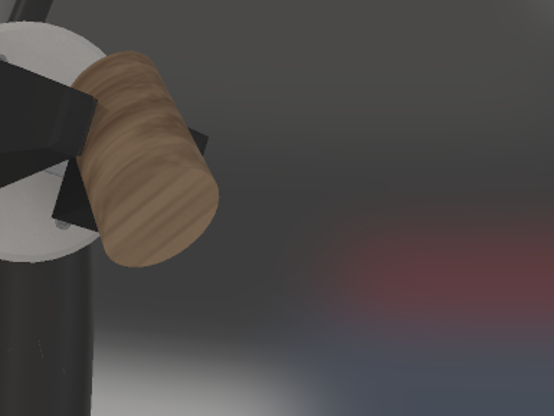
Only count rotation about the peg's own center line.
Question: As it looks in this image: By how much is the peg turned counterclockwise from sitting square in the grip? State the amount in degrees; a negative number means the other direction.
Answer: -27
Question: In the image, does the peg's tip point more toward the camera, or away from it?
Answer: Toward
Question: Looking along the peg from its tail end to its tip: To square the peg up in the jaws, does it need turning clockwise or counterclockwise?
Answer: Clockwise
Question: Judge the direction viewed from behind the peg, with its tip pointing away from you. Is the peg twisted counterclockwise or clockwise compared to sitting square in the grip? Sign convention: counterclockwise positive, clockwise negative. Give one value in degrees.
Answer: 27
